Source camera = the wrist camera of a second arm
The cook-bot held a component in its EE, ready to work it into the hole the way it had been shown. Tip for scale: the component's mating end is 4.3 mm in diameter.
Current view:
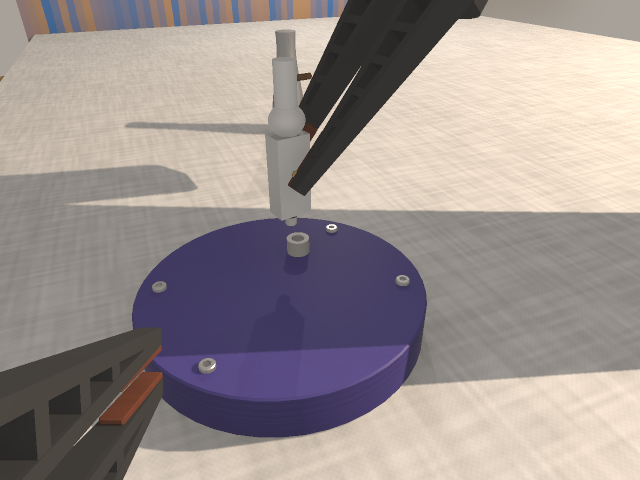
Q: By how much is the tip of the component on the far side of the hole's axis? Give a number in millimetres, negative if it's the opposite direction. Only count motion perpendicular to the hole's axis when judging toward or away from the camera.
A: -2.0

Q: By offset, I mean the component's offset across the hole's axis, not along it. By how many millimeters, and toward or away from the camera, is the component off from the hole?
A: 2.0 mm toward the camera.

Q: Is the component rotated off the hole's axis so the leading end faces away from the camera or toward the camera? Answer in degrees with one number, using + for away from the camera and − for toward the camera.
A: -0.5

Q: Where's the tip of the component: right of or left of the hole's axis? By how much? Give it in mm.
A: Left, 2.3 mm

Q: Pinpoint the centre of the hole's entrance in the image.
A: (297, 237)

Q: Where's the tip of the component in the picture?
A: (291, 223)

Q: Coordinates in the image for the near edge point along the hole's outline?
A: (298, 241)

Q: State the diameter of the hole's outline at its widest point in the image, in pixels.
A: 12 px

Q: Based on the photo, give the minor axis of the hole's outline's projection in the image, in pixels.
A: 6 px

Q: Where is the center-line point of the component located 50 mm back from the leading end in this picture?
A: (285, 86)

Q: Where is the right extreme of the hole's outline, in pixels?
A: (303, 237)

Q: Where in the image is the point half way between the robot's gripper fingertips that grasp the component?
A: (285, 183)

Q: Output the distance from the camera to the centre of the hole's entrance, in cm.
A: 18.5 cm

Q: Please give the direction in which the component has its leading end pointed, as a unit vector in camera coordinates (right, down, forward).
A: [0.01, 0.86, 0.51]

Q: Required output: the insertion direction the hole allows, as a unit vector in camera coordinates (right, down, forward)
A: [0.01, 0.85, 0.52]

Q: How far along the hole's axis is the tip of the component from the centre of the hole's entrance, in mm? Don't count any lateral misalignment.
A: 7.6 mm

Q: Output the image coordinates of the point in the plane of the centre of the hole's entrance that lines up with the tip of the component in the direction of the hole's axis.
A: (292, 240)

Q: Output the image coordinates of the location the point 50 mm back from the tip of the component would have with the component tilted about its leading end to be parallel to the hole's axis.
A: (284, 87)

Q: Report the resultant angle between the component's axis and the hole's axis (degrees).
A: 0.5°
